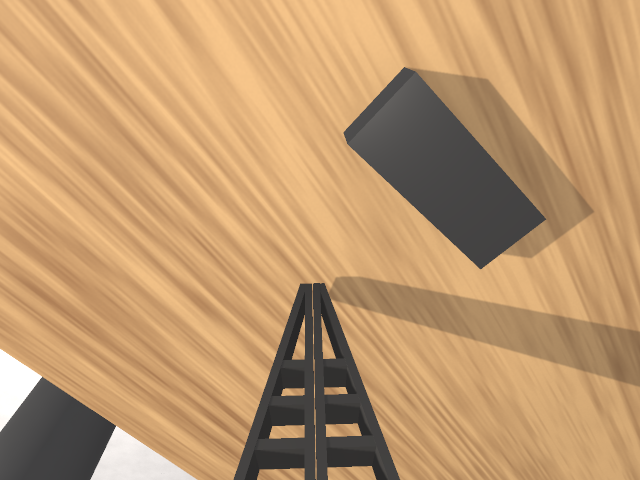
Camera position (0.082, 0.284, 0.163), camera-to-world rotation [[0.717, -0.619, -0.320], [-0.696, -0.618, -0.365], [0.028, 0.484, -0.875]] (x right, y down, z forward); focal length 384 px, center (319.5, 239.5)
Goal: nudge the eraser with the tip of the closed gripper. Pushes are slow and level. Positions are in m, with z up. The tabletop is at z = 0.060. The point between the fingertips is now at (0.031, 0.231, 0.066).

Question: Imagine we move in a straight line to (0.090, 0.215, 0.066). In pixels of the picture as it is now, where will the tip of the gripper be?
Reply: (503, 207)

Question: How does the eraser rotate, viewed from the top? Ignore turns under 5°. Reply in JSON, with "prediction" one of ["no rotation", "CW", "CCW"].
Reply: {"prediction": "CCW"}
